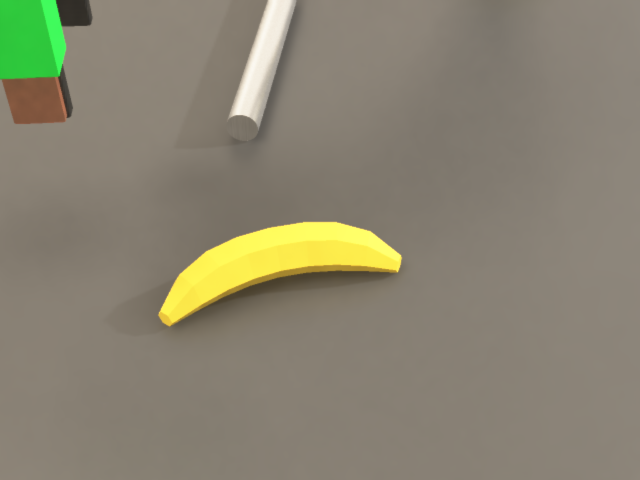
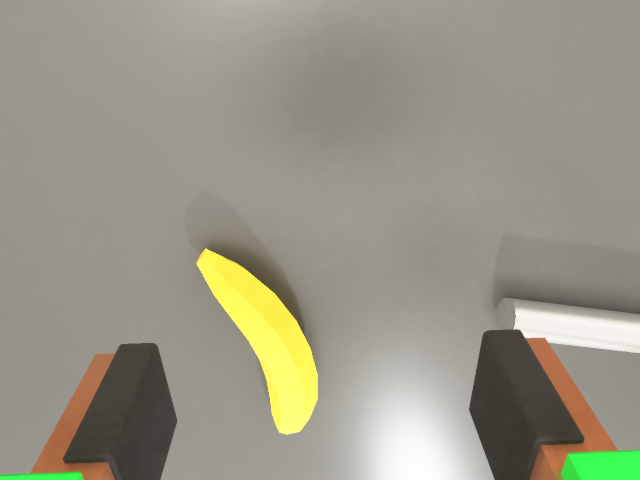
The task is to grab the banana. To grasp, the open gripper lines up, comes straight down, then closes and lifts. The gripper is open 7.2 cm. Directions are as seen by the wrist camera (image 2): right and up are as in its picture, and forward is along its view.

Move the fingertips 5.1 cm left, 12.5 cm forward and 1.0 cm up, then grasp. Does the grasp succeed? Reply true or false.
false

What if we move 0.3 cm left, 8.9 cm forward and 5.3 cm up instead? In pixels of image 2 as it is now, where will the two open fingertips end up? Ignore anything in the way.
(228, 195) and (398, 189)

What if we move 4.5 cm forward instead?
(212, 342) and (430, 334)

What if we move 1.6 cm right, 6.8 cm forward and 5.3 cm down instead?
(268, 468) and (457, 461)
